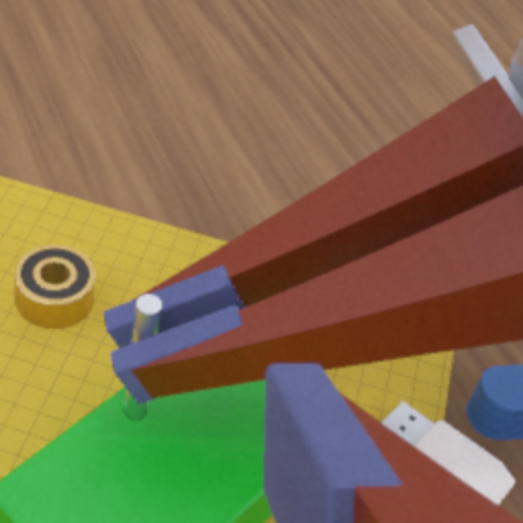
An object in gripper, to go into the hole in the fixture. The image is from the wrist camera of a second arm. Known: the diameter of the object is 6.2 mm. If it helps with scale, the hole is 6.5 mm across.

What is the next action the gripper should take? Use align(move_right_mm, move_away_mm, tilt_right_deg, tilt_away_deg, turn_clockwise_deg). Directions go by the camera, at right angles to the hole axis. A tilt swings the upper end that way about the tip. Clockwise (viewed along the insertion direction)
align(0.0, 0.0, 0, 0, 0)

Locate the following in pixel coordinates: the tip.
(135, 409)

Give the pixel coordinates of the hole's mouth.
(135, 410)

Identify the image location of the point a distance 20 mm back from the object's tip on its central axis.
(141, 366)

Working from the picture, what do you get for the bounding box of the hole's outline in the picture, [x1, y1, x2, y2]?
[123, 400, 146, 420]

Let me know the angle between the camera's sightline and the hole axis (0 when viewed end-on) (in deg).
35.4

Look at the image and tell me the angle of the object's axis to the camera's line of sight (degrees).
35.0

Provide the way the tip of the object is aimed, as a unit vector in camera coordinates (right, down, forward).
[-0.05, 0.71, 0.70]

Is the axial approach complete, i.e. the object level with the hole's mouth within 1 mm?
yes

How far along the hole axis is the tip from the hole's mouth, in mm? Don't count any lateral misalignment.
0.2 mm

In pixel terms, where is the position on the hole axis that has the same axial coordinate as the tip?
(135, 410)

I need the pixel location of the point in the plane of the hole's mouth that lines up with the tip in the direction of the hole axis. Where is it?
(135, 410)
